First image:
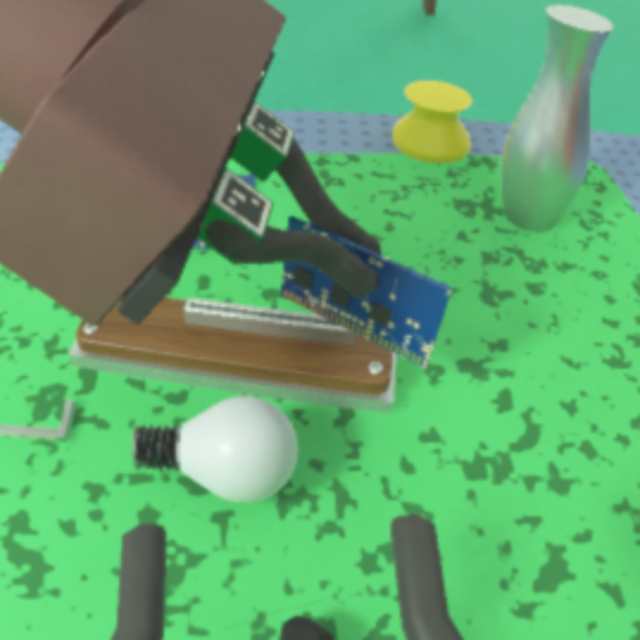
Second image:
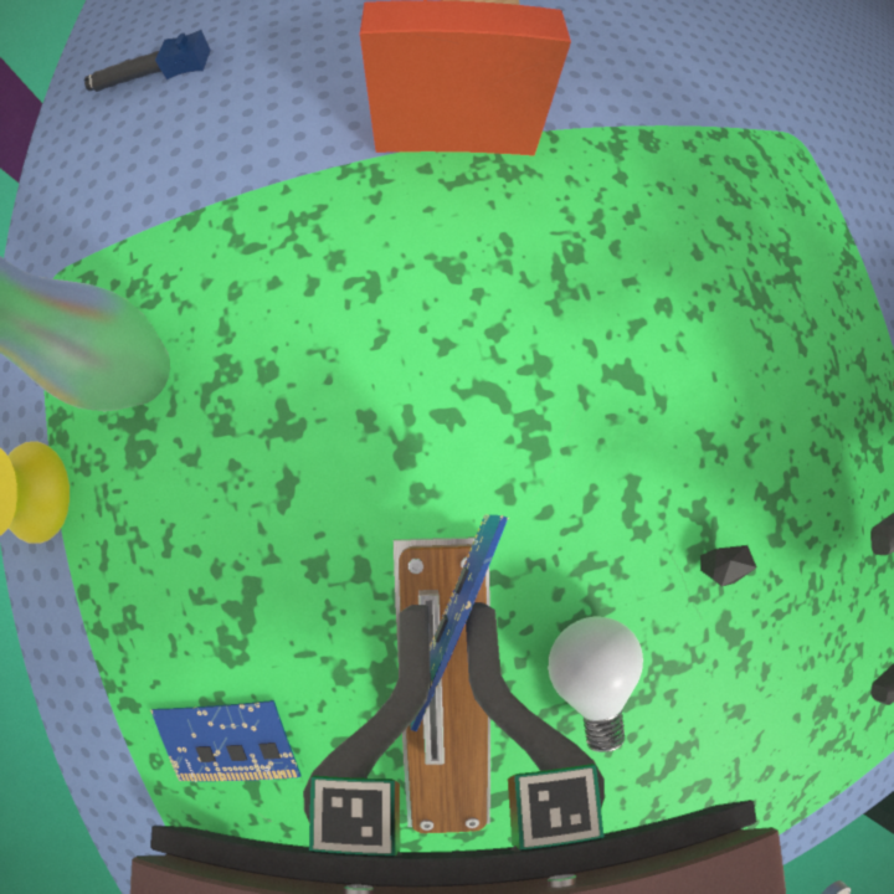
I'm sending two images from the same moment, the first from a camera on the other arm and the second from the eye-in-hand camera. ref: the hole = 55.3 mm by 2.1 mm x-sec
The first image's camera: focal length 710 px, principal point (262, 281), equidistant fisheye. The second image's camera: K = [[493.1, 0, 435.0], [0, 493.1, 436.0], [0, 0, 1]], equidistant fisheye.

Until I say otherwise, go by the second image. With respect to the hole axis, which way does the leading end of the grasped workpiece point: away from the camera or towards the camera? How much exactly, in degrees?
away, 3 degrees
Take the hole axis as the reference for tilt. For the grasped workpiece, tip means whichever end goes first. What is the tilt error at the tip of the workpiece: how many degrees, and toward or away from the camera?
3° away from the camera
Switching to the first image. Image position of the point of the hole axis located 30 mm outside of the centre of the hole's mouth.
(272, 244)
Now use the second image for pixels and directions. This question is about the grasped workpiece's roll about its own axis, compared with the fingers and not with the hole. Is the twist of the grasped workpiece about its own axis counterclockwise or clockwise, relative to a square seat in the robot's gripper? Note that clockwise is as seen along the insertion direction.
clockwise
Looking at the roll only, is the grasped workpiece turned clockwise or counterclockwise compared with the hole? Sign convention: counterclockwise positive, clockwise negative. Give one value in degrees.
-24
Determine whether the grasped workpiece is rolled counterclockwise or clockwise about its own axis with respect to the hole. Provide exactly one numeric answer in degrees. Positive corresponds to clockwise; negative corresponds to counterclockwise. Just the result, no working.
24
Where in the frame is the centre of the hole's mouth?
(431, 685)
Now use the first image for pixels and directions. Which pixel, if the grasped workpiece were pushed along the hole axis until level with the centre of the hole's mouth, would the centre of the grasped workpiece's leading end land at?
(350, 338)
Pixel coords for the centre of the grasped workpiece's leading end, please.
(351, 330)
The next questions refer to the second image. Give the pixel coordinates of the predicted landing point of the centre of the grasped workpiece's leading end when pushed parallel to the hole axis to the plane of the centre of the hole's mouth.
(450, 599)
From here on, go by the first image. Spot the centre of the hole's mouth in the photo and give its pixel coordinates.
(270, 314)
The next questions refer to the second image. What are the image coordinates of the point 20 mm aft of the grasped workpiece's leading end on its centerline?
(455, 616)
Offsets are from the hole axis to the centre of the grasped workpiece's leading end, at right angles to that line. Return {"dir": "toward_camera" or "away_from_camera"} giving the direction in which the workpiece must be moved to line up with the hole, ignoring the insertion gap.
{"dir": "away_from_camera"}
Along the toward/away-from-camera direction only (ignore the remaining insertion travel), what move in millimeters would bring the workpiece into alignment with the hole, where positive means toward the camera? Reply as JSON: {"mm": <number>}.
{"mm": -27.4}
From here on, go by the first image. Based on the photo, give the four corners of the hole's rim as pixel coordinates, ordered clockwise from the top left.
(192, 301), (351, 322), (350, 326), (191, 305)
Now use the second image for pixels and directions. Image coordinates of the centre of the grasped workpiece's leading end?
(451, 602)
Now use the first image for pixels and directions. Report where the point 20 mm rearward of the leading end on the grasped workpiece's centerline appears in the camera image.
(361, 284)
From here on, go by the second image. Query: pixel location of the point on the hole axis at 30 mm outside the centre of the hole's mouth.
(433, 730)
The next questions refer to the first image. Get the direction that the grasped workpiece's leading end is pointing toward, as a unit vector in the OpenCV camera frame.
[-0.06, 0.74, 0.67]
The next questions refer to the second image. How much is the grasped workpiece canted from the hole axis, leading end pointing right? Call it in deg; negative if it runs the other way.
0
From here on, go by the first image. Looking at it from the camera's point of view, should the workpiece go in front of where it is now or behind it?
behind
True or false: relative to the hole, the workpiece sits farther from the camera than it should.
False
